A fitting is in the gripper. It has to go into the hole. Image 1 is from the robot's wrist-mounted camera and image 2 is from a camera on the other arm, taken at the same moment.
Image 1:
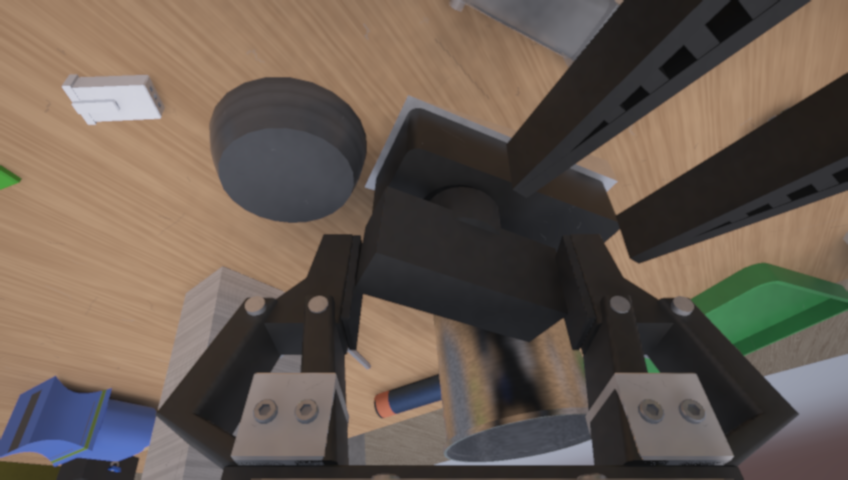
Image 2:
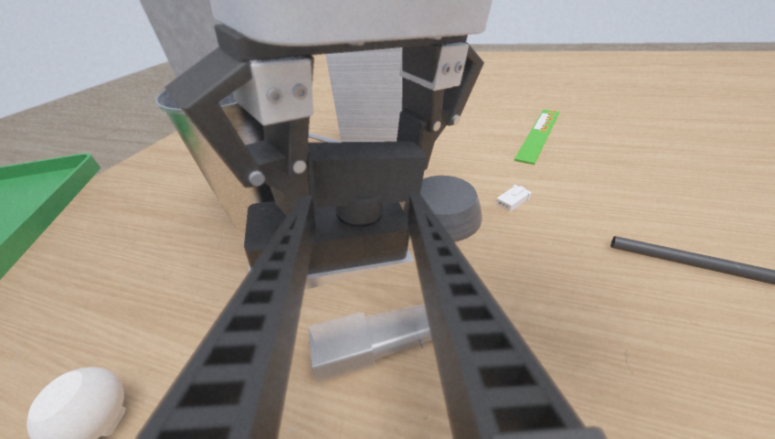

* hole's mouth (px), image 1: (454, 212)
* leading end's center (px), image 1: (461, 213)
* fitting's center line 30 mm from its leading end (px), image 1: (461, 291)
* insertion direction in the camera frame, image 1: [0.00, -0.75, 0.66]
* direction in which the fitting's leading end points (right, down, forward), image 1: [0.05, -0.75, 0.66]
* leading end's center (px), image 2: (358, 211)
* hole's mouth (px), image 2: (359, 212)
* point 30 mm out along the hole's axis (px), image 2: (359, 161)
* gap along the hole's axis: 3 mm
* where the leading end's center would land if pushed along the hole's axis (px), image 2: (358, 215)
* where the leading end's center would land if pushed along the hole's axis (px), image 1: (460, 207)

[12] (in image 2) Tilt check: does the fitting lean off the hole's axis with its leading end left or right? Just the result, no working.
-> left

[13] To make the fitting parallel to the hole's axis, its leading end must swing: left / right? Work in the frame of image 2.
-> right

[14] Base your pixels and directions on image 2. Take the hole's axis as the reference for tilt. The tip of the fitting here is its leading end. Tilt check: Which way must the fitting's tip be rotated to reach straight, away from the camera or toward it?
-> The tip must be rotated 2° away from the camera.

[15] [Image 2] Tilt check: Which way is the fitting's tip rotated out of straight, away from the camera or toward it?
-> The tip is rotated 2° toward the camera.

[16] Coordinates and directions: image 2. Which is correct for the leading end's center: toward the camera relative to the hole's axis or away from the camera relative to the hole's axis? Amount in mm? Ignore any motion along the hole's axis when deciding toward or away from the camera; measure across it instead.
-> toward, 3 mm

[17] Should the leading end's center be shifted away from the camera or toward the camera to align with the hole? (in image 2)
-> away
